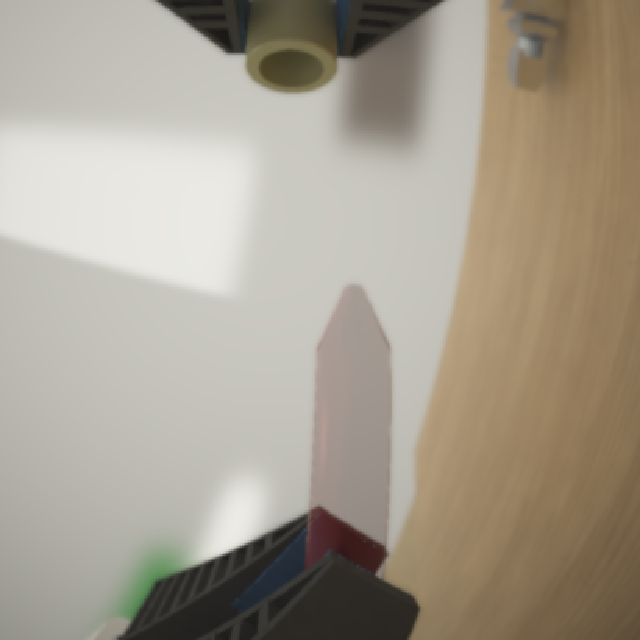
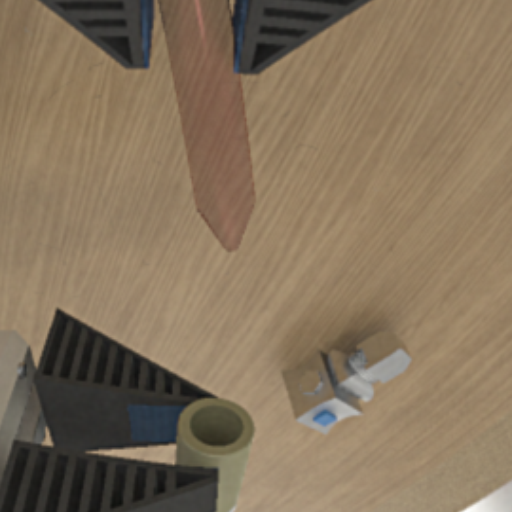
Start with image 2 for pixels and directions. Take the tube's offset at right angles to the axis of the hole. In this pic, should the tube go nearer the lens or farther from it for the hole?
Nearer
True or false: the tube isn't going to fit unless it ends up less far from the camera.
True
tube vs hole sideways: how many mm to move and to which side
2 mm, right
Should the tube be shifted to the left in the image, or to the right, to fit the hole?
It should be shifted to the right.
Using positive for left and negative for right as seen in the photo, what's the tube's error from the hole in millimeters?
+2 mm
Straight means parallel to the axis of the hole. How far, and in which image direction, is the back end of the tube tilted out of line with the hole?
11.4° to the left
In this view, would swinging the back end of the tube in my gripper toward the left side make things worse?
Yes
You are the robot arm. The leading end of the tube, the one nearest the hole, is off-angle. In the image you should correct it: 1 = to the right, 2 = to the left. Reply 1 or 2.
2
